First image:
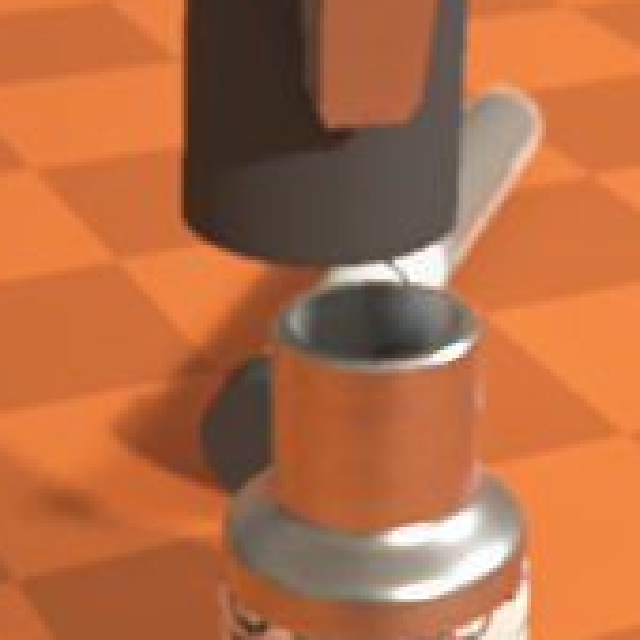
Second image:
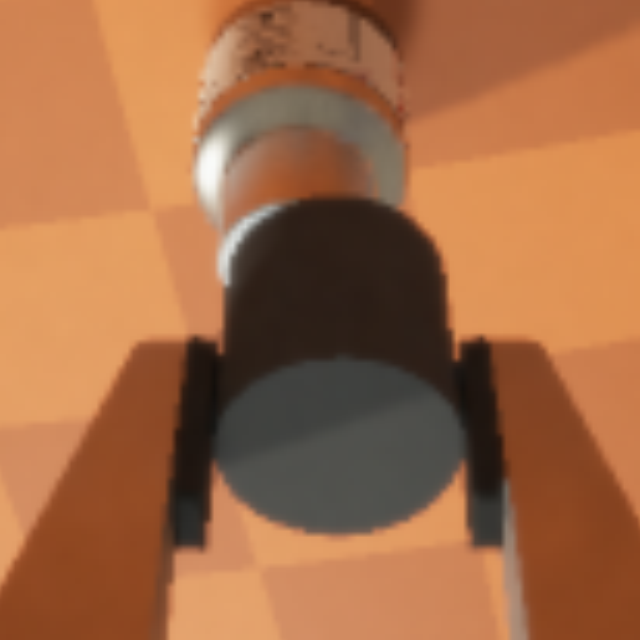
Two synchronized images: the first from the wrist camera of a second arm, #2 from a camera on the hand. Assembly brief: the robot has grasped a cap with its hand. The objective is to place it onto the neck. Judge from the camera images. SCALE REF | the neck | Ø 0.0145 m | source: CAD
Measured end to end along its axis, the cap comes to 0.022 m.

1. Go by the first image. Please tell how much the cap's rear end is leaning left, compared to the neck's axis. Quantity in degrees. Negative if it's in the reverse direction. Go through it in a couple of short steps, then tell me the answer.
Leading end at (320, 216)
10 mm back along its center line: (324, 80)
If it were straight, that would be at (319, 80)
The difference has a component of 4.4 px right
At about 14.77 px/mm, that's 4.4 / 14.77 = 0.3 mm
Its rear end leans asin(0.3 / 10) = 2° that way, so its leading end points left
=> -2

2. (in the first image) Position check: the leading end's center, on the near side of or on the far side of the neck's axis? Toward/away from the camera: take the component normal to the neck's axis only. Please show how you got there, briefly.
The first image: leading end at (320, 216), neck at (376, 320)
The second image: leading end at (336, 282), neck at (296, 267)
Let g be the gap along the axis, d the offset away from the first image's camera, and s the offset to the right in the first image
s ≈ -3.9 mm
In the first image it looks 7.2 mm out along the axis: 0.91 g + 0.42 d + 0.01 s = 7.2
In the second image it looks 3.4 mm across the axis (right is positive): 0.98 d - 0.2 s = 3.4
Solving: g = 6.7 mm, d = 2.7 mm
=> far side

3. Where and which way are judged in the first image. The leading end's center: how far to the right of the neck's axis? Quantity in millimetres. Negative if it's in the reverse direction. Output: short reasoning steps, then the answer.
Leading end at (320, 216), neck at (376, 320)
Gap along the axis ≈ 6.6 mm
Pushed straight on, it lands at (320, 304)
Its miss has a component of 56.4 px left
Scale that way ≈ 14.41 px/mm
Offset = 56.4 / 14.41 = 3.9 mm
=> -3.9

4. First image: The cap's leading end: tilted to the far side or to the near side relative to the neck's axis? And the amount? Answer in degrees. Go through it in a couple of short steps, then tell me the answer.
If it were straight, the cap would be seen about 67° from end-on
It's seen about 68° from end-on
Its rear end leans 68 - 67 = 1° to the far side, so its leading end points to the near side
=> 1° to the near side
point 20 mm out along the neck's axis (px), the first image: (378, 47)
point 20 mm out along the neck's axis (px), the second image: (291, 406)
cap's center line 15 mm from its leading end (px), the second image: (338, 394)
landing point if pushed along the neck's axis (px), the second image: (336, 239)

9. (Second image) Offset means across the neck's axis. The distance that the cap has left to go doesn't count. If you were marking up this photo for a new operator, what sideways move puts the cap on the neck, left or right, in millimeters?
Left, 3.5 mm

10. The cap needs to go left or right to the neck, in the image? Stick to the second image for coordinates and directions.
Left
